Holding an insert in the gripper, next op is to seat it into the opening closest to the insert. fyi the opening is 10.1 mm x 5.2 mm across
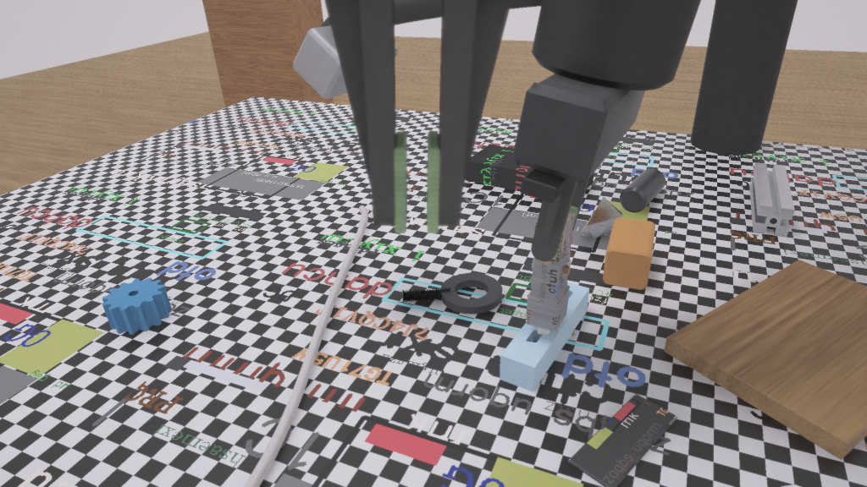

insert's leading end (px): (545, 329)
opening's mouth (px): (534, 336)
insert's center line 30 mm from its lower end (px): (550, 276)

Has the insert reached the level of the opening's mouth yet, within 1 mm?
yes
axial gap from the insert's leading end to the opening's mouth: 0.3 mm
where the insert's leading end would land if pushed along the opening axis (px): (545, 330)
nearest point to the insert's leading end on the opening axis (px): (534, 336)

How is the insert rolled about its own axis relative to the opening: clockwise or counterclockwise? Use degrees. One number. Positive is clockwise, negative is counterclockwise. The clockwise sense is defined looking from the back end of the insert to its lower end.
-4

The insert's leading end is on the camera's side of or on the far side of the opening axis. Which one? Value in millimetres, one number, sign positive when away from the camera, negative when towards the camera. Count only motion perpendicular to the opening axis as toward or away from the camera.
+5.9

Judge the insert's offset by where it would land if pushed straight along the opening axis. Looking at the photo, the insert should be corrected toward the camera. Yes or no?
Yes

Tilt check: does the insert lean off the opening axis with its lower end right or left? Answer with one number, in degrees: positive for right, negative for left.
-1

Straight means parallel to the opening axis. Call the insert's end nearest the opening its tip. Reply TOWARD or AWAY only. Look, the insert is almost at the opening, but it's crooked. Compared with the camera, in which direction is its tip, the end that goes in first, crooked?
TOWARD

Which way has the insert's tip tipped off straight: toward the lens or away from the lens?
Toward the lens, by 2°.
